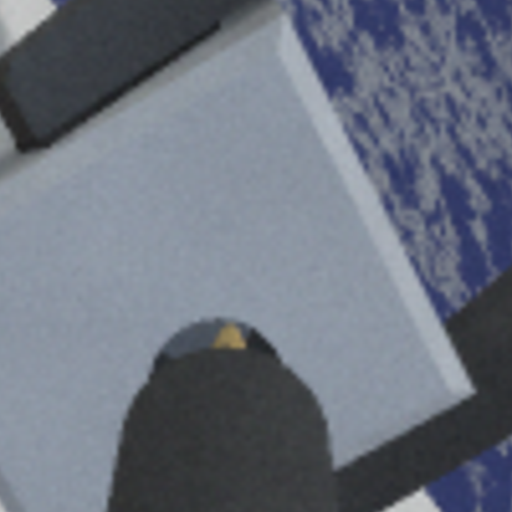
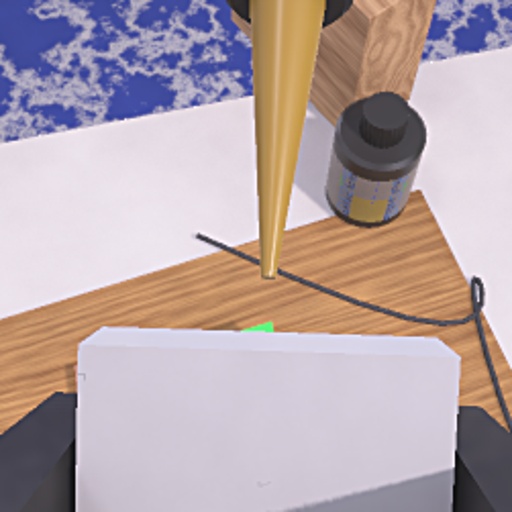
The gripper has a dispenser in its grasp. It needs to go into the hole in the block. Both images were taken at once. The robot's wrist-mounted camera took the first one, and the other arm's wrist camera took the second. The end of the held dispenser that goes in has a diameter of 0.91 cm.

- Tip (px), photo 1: [229, 335]
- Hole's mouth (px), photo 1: [217, 387]
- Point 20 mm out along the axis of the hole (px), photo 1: [231, 451]
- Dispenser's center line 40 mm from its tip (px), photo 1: [223, 478]
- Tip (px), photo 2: [268, 277]
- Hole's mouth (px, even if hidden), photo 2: [220, 345]
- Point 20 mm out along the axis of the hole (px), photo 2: [225, 181]
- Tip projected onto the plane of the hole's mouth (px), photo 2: [265, 344]
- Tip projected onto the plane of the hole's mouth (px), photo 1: [223, 313]
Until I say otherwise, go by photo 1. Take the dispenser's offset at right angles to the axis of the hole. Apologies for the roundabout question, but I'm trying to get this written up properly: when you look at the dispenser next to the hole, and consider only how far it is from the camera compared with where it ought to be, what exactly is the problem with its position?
It's too close to the camera
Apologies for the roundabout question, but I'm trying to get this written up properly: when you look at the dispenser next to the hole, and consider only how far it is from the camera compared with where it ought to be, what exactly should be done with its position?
Move it farther from the camera
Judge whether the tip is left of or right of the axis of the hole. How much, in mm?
Right, 2.2 mm
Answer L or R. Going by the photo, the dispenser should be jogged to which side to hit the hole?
L
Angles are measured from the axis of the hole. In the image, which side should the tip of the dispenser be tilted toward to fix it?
Left
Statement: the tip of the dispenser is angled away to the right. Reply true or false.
true
